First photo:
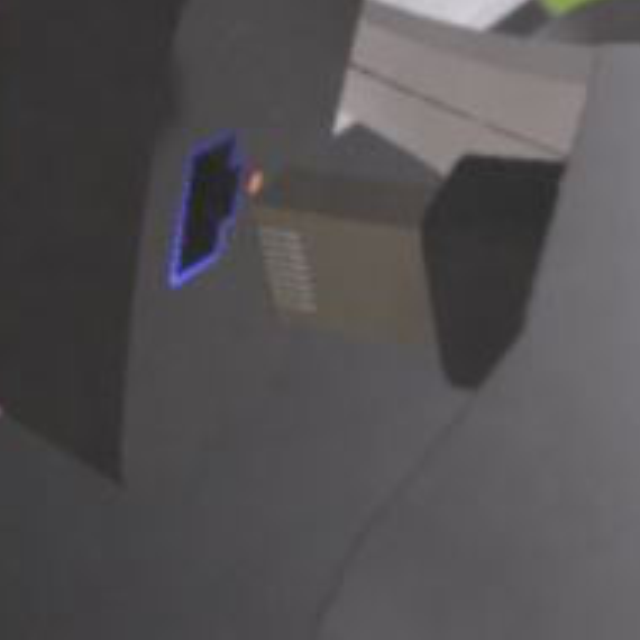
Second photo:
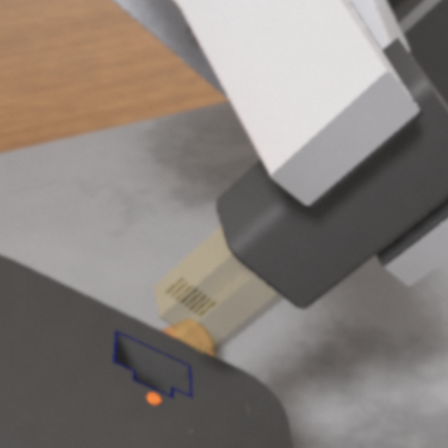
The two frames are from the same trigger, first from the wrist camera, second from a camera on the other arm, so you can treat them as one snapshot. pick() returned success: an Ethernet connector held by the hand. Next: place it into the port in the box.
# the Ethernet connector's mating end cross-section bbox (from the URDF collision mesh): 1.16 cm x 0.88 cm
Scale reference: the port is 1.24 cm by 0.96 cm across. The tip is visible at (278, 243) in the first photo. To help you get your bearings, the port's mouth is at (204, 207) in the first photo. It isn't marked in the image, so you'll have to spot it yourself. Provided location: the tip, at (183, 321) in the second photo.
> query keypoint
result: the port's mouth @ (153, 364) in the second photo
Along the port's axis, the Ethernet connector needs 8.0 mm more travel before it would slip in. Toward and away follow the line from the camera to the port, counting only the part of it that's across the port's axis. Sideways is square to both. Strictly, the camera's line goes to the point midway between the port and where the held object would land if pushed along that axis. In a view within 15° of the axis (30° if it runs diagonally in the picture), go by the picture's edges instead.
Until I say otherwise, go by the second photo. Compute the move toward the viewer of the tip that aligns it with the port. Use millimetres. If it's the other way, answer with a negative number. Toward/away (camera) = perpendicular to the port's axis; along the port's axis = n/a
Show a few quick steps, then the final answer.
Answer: The second photo: tip at (183, 321), port at (153, 364)
The first photo: tip at (278, 243), port at (204, 207)
Let g be the gap along the axis, d the offset away from the second photo's camera, and s the offset to the right in the second photo
s ≈ 0.2 mm
In the second photo it looks 7.7 mm out along the axis: 0.86 g + 0.52 d = 7.7
In the first photo it looks 6.6 mm out along the axis: 0.92 g - 0.39 d - 0.08 s = 6.6
Solving: g = 7.9 mm, d = 1.7 mm
=> +1.7
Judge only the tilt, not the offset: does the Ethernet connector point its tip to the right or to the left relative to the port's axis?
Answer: Left
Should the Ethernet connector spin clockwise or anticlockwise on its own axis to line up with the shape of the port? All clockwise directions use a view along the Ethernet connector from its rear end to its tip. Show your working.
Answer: Across its tip, its midline runs from (155, 302) to (210, 339)
Matched to the port, that would run from (154, 297) to (211, 344)
So it's rolled about 12° anticlockwise
=> Clockwise
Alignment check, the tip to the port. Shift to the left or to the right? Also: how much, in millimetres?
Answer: Left, 0.2 mm
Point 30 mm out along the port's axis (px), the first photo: (536, 342)
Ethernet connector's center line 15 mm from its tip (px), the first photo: (452, 270)
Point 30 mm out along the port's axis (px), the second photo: (262, 200)
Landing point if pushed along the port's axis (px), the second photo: (157, 360)
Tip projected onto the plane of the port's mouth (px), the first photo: (196, 204)
